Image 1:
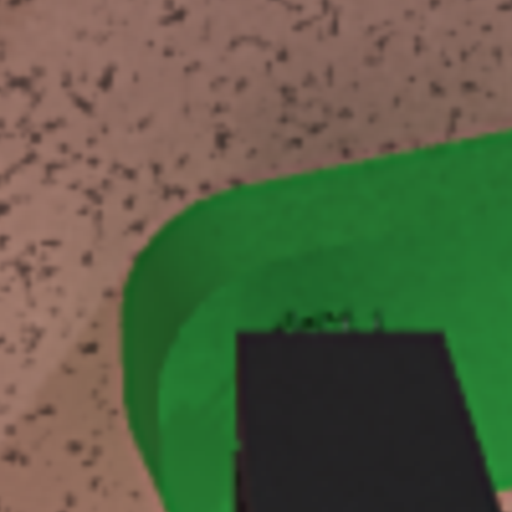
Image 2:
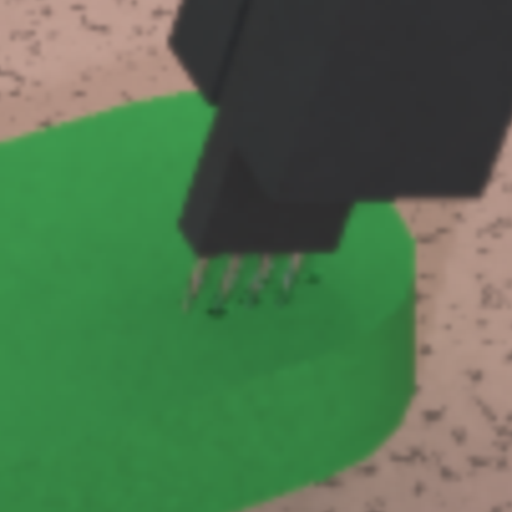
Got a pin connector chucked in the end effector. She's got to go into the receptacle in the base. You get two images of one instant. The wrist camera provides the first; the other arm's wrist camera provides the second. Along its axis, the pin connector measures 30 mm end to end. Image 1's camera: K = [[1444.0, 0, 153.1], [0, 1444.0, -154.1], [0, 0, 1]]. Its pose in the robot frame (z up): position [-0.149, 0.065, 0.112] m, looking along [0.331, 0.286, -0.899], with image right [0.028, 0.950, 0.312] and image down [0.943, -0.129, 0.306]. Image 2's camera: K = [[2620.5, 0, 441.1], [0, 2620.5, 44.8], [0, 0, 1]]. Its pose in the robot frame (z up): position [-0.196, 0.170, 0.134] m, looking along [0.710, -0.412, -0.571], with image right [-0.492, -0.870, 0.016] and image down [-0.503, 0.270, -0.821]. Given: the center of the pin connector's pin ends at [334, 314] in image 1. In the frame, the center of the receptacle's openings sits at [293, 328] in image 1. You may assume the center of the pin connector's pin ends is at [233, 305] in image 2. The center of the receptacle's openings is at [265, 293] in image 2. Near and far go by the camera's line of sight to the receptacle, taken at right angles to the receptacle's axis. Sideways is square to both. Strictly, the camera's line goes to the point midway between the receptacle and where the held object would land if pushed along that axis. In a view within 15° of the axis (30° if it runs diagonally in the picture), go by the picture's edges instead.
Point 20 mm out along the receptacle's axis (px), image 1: [395, 484]
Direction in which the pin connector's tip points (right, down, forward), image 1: [0.00, -0.27, 0.96]
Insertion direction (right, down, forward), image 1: [-0.31, -0.31, 0.90]
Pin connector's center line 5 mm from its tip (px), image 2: [253, 249]
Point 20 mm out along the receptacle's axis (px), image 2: [259, 65]
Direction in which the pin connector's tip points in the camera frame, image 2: [-0.32, 0.83, 0.46]
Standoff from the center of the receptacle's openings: 1 mm
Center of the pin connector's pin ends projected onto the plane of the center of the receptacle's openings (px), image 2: [234, 321]
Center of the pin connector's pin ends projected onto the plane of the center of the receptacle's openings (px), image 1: [327, 304]
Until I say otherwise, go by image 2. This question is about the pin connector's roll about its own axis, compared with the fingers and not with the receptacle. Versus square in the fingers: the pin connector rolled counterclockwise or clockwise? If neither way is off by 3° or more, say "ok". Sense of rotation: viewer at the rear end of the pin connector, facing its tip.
ok
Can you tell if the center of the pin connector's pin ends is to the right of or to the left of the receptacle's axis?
Left
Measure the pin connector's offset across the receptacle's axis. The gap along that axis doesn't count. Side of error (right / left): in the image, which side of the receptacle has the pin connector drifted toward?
Left
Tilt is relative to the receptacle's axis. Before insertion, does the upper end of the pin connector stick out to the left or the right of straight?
right
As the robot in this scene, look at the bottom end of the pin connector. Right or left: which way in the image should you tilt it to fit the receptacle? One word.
right
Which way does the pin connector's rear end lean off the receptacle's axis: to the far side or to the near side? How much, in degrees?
4° to the far side
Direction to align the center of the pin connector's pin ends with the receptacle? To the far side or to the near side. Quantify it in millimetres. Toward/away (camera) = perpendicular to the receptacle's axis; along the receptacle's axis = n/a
3 mm to the far side
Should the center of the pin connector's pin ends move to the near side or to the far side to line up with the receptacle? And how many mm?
3 mm to the far side
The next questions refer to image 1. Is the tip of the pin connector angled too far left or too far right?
Too far right
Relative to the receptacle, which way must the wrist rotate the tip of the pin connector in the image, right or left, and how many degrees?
Left, 14 degrees
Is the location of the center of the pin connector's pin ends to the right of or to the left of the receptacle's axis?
Right
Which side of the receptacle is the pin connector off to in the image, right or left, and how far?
Right, 4 mm
